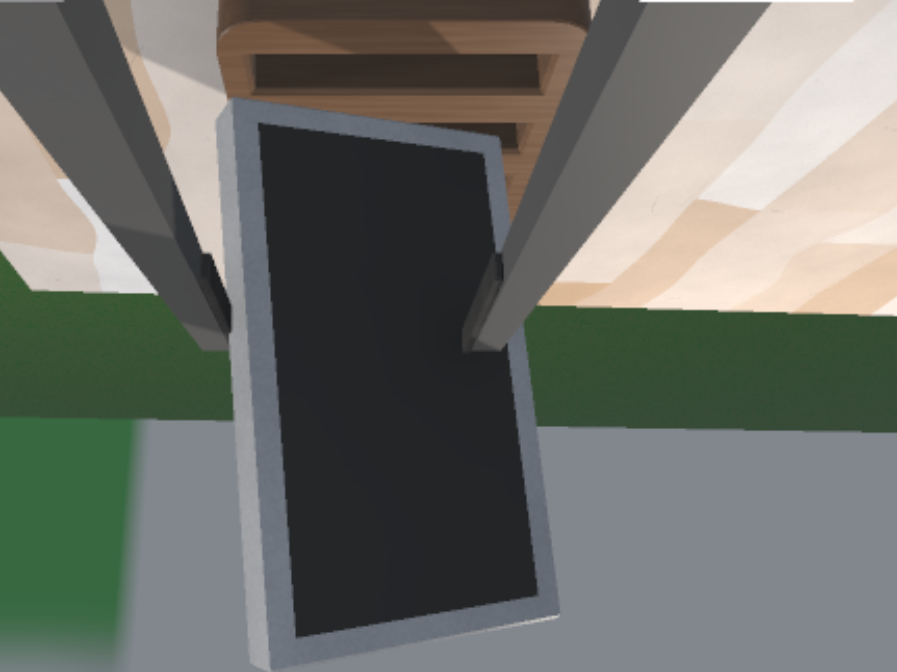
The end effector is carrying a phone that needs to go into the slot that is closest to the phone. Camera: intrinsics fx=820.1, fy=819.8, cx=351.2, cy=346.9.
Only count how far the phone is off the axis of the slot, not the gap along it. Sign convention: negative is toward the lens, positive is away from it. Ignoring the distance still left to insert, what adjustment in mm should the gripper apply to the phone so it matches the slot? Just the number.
4.6
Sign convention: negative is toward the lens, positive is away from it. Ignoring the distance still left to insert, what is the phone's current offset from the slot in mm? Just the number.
-4.6
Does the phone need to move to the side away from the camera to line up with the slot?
Yes
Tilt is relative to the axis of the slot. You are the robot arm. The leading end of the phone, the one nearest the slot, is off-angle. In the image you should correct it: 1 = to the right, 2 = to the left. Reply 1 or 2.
1
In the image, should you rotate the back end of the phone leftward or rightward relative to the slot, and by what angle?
Leftward, 5°
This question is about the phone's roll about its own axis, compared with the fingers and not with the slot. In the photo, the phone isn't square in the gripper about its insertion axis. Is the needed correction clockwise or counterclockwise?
Counterclockwise
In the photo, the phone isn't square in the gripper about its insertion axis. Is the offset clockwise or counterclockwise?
Clockwise
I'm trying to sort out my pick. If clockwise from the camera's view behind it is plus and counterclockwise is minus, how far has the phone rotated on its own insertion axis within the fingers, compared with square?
27°
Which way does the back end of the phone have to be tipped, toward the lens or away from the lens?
Toward the lens
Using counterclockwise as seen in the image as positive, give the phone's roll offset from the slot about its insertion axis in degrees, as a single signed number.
-27
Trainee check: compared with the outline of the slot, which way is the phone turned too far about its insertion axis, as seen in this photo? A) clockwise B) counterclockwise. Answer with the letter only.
A
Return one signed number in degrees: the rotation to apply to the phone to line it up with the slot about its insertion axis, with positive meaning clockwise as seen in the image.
-27
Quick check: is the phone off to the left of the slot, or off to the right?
It's off to the left.
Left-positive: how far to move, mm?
-7.4 mm
